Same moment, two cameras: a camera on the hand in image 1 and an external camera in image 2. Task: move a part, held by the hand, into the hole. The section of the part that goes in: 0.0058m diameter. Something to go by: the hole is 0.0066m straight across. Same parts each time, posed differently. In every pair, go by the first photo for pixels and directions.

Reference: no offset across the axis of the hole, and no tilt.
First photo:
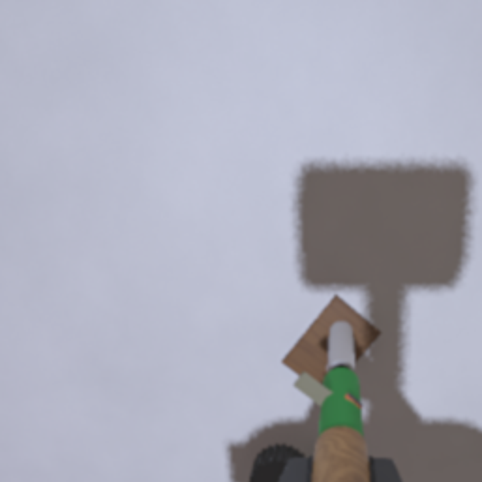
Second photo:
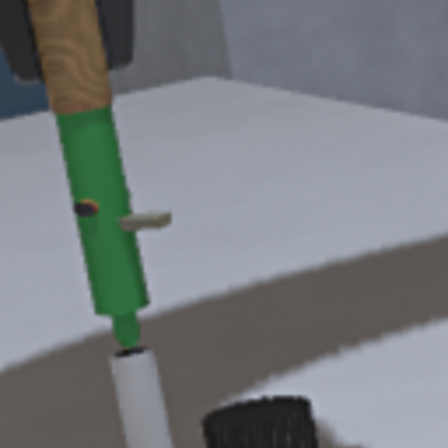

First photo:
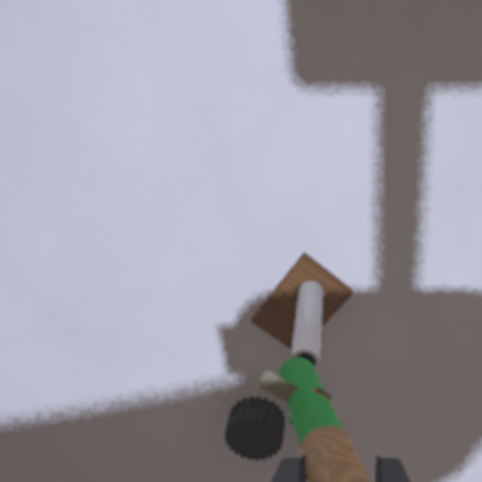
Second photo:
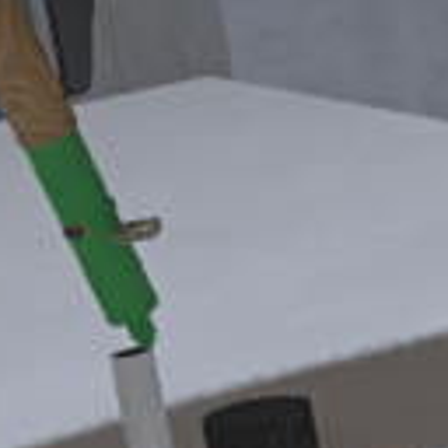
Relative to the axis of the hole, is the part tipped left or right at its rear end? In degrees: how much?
Right, 12.2°

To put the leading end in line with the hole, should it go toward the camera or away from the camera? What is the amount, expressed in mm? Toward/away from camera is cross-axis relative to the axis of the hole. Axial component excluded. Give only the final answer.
Toward, 1 mm
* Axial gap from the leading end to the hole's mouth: 1 mm
